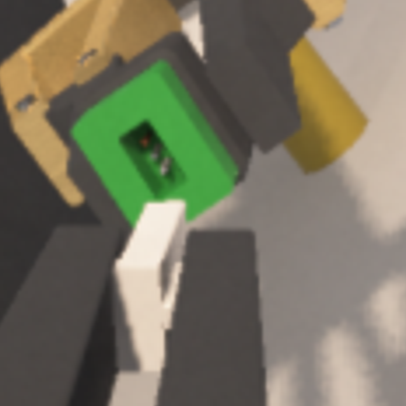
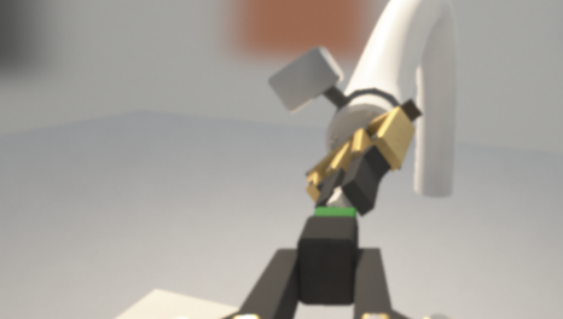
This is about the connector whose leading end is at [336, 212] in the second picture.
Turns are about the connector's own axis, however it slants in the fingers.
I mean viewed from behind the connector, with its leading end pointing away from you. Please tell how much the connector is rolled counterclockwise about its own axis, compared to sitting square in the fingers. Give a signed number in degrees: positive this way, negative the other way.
+6
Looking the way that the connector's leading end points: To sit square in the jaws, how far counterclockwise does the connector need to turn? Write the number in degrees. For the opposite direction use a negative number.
-6
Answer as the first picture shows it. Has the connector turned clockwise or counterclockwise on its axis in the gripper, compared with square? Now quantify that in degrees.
6 degrees counterclockwise
